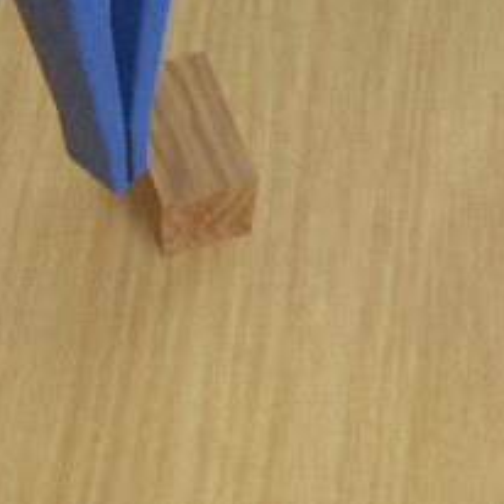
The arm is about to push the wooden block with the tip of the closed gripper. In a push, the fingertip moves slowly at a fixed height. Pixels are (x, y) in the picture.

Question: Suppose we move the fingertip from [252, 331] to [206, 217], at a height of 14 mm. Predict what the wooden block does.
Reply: It slides along with almost no turn.
